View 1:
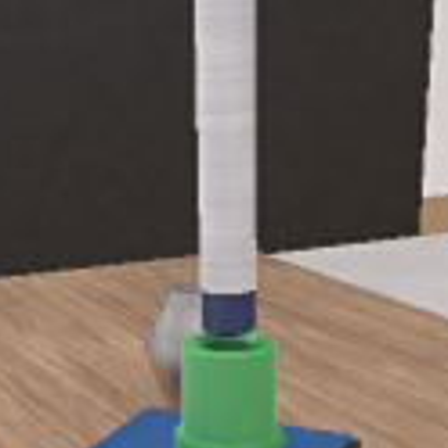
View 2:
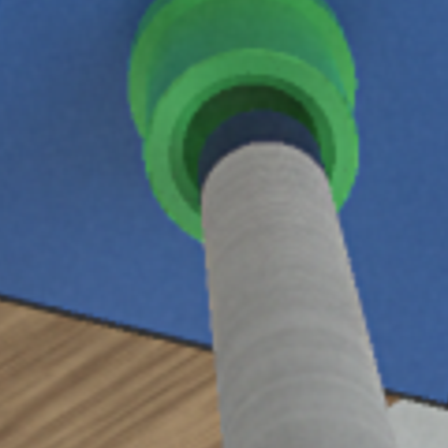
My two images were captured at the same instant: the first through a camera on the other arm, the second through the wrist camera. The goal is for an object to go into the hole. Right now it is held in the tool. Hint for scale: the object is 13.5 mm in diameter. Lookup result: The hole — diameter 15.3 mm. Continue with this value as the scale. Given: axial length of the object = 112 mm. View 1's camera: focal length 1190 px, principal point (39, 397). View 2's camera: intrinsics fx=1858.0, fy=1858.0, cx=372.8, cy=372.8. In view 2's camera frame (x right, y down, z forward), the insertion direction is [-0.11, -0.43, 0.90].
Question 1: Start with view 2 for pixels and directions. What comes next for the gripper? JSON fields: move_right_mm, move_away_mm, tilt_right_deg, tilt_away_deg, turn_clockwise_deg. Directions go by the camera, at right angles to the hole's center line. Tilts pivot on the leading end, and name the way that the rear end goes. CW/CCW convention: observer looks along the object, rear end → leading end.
{"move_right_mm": -0.6, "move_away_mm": -0.3, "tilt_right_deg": 0, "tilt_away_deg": -1, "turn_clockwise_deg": 0}
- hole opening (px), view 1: (229, 342)
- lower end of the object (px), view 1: (229, 330)
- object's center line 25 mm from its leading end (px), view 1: (227, 233)
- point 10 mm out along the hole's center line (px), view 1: (230, 304)
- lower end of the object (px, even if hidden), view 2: (259, 166)
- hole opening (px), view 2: (252, 154)
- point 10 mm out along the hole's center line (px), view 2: (257, 185)
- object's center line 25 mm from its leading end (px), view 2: (275, 257)
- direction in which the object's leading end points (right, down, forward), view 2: [-0.12, -0.45, 0.88]
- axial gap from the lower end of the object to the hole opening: 3.3 mm
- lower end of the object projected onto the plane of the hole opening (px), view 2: (258, 156)
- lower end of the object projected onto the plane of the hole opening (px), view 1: (228, 342)
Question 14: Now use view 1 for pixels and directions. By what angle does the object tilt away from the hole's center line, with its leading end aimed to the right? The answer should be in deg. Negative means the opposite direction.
1
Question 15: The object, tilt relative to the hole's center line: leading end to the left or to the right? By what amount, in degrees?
right, 1°
